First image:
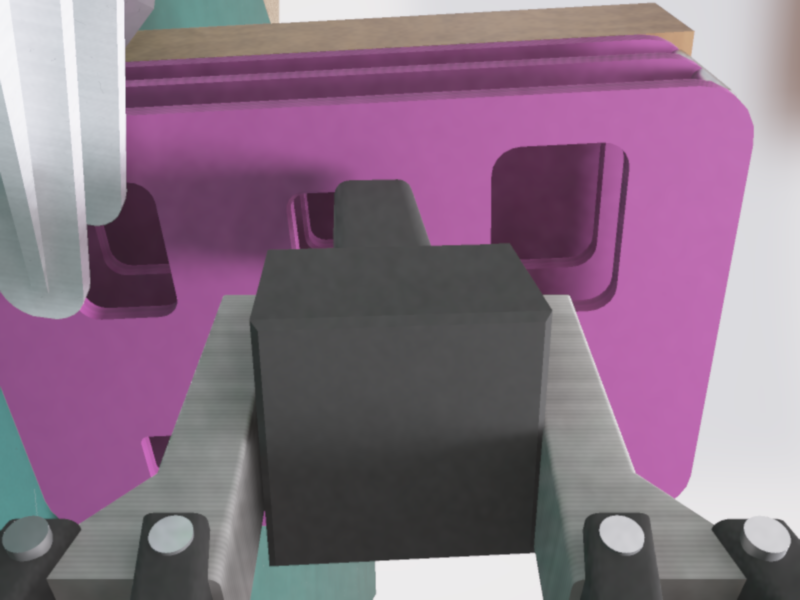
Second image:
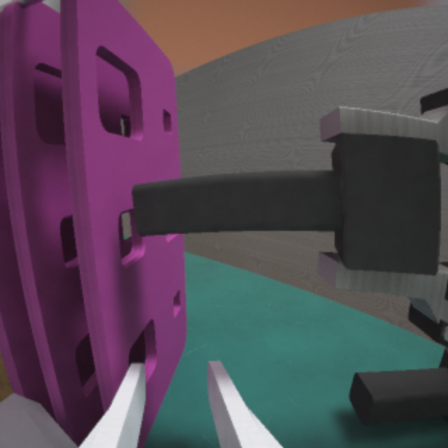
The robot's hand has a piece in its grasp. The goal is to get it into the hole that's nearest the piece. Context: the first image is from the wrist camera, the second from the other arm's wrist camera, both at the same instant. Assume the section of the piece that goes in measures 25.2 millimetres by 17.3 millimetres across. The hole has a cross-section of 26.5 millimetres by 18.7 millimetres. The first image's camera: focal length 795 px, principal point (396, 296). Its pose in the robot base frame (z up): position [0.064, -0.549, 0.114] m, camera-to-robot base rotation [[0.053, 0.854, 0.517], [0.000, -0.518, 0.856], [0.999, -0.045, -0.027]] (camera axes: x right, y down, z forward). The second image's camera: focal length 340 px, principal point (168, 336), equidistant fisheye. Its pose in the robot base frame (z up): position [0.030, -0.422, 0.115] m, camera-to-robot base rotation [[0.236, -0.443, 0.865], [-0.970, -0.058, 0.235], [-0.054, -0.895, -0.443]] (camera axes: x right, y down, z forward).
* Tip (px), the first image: (374, 234)
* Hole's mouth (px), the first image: (333, 244)
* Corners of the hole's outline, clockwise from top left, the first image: (288, 195), (368, 191), (375, 289), (301, 292)
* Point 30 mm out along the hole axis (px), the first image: (323, 310)
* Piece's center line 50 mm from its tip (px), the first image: (386, 322)
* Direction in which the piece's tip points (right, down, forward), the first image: [-0.07, -0.37, 0.93]
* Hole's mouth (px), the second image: (133, 235)
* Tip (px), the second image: (151, 208)
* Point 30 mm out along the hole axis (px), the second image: (212, 234)
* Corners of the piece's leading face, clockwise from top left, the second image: (130, 184), (163, 184), (168, 229), (137, 237)
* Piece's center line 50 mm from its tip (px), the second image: (300, 200)
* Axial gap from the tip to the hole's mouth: 10.0 mm
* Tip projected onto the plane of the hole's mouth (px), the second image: (124, 210)
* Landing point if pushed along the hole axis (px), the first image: (375, 215)
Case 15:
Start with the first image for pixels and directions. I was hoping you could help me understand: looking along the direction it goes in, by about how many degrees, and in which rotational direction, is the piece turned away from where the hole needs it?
3° clockwise
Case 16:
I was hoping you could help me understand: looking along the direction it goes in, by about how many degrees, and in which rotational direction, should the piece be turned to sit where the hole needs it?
3° counterclockwise
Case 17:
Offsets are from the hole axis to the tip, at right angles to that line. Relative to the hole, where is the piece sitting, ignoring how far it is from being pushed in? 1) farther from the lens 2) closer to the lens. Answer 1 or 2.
2
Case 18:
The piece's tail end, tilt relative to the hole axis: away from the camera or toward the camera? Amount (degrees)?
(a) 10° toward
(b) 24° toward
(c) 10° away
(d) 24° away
a
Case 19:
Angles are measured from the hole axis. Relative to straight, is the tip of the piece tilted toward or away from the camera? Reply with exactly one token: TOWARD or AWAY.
AWAY
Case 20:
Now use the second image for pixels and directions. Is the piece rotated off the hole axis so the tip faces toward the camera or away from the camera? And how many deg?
Away, 10°
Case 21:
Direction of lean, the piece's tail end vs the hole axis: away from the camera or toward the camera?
Toward
